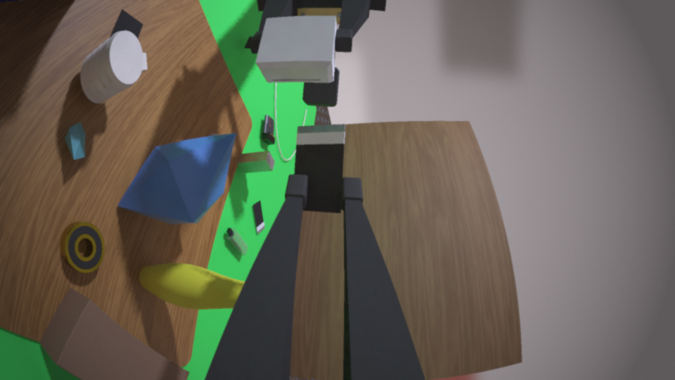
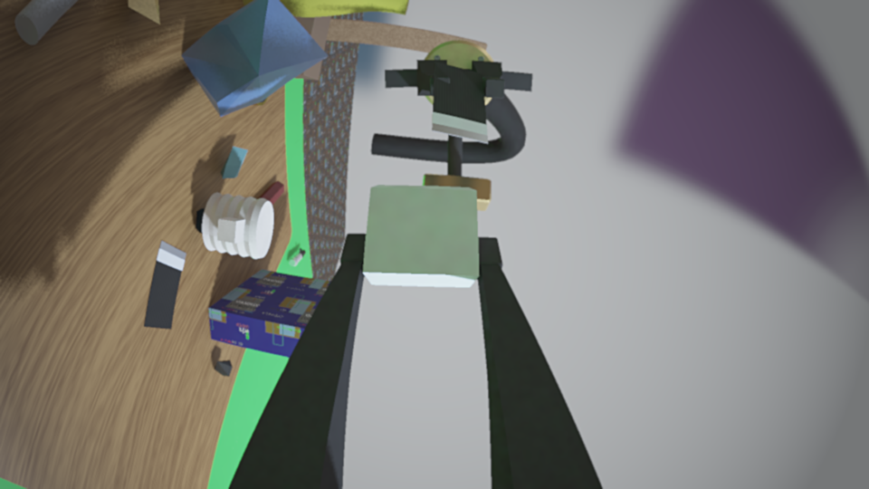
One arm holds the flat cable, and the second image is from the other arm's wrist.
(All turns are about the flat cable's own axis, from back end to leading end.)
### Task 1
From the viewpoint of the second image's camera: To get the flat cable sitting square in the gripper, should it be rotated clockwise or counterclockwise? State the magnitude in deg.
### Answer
19° counterclockwise
